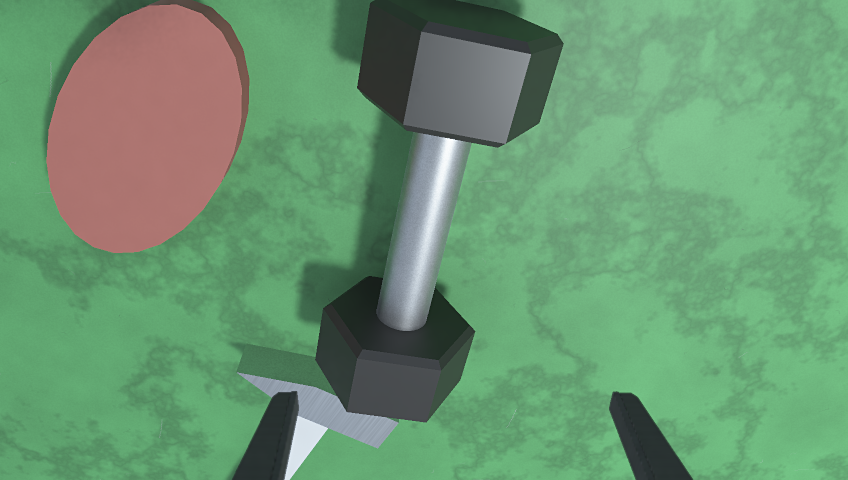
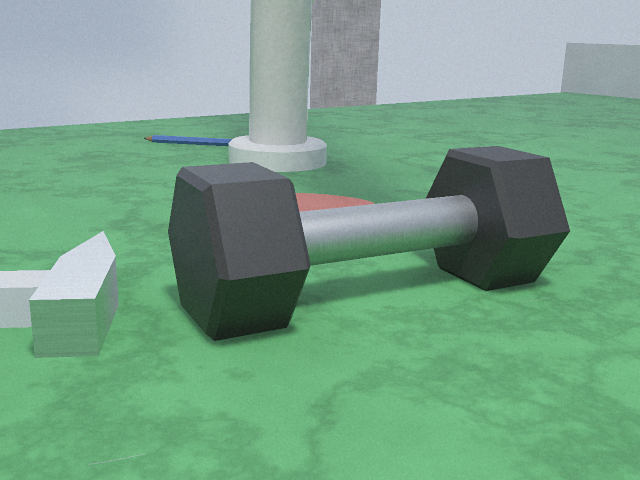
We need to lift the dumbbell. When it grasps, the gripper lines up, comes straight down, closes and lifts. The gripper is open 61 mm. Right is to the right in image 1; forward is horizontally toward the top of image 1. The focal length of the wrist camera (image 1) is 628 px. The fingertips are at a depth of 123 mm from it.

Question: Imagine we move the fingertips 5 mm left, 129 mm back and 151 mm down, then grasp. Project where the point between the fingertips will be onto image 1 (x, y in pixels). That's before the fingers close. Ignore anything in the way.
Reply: (419, 373)

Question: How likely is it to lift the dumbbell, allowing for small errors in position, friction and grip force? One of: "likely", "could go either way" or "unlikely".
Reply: unlikely

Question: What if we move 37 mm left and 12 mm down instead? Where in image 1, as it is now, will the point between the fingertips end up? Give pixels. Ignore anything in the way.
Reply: (274, 362)

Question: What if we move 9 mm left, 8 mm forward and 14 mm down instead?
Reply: (407, 321)

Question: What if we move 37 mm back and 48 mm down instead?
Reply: (441, 375)
